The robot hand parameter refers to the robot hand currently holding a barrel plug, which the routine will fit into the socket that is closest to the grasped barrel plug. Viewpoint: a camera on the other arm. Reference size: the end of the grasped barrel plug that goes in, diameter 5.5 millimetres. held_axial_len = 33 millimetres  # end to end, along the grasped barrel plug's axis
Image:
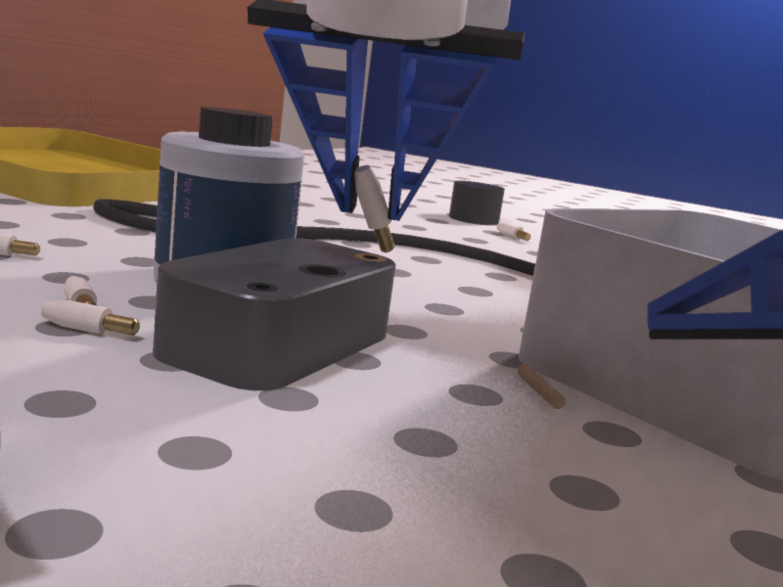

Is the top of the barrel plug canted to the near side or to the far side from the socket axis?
near side
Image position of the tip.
(388, 250)
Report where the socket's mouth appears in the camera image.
(370, 257)
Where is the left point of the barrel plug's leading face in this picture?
(383, 251)
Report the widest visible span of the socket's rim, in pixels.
16 px
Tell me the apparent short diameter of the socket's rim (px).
3 px
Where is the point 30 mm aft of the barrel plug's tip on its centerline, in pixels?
(364, 175)
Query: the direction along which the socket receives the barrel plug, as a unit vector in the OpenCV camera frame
[-0.13, 0.96, 0.26]
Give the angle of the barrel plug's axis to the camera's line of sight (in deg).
65 deg
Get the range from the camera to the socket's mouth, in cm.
29.7 cm
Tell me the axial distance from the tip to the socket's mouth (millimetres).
4.3 mm
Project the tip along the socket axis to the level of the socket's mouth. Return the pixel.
(386, 261)
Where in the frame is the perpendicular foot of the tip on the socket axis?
(372, 246)
